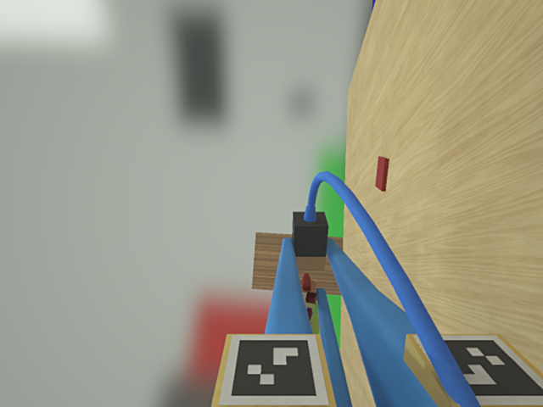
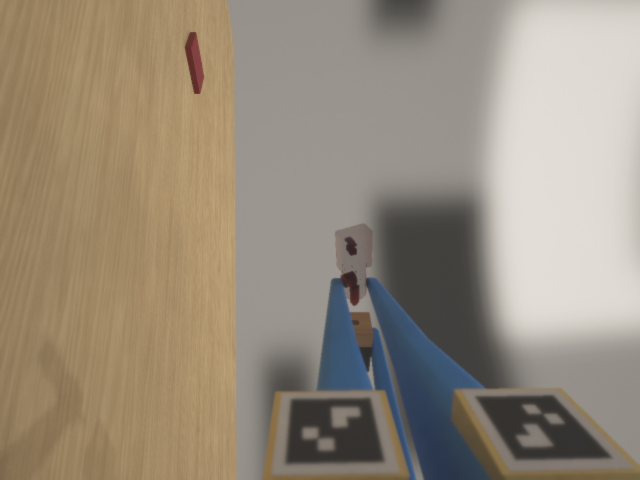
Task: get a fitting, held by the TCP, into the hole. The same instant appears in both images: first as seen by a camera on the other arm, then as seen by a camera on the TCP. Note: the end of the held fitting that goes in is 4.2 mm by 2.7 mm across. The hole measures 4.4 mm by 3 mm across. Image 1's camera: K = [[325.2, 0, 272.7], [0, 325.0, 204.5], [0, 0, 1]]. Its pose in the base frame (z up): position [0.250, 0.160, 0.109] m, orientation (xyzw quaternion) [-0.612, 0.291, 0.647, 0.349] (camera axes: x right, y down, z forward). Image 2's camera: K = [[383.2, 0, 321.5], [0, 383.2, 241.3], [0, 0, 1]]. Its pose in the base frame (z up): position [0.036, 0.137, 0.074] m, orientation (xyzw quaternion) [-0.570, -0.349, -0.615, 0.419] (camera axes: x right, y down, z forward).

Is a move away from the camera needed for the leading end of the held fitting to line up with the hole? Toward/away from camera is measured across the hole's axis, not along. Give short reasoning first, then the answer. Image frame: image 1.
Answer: Image 1: tip at (306, 273), hole at (307, 261)
Image 2: tip at (354, 304), hole at (354, 322)
Let g be the gap along the axis, d the offset away from image 1's camera, and s the offset to the right in image 1
s ≈ -0.2 mm
In image 1 it looks 5.9 mm out along the axis: 0.79 g - 0.61 d = 5.9
In image 2 it looks 7.5 mm out along the axis: 0.72 g + 0.67 d - 0.19 s = 7.5
Solving: g = 8.8 mm, d = 1.7 mm
Answer: no

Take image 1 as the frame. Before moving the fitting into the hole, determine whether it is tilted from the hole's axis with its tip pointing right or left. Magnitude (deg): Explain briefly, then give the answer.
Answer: Tip at (306, 273)
20 mm back along its center line: (307, 304)
If it were straight, that would be at (304, 303)
The difference has a component of 2.8 px right
At about 1.92 px/mm, that's 2.8 / 1.92 = 1.5 mm
Its back end leans asin(1.5 / 20) = 4° that way, so its tip points left
Answer: 4° left

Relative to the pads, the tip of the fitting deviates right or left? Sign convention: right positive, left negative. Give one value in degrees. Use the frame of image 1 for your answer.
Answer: -4

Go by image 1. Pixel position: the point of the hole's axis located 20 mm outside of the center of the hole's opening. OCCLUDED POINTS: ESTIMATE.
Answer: (305, 293)

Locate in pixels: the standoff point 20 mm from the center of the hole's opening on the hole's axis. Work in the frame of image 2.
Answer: (356, 286)

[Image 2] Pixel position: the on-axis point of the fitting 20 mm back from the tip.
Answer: (354, 267)

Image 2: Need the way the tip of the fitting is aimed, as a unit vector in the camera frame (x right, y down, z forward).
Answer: [0.06, 0.82, 0.57]

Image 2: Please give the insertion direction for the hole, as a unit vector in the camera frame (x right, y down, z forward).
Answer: [-0.01, 0.84, 0.54]

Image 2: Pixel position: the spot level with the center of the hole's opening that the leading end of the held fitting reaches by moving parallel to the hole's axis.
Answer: (353, 319)

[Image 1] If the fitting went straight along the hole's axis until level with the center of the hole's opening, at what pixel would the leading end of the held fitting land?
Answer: (307, 259)

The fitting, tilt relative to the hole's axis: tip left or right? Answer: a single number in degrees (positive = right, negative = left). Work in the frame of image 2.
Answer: 4

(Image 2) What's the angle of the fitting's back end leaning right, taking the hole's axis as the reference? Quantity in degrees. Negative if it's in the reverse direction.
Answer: -4
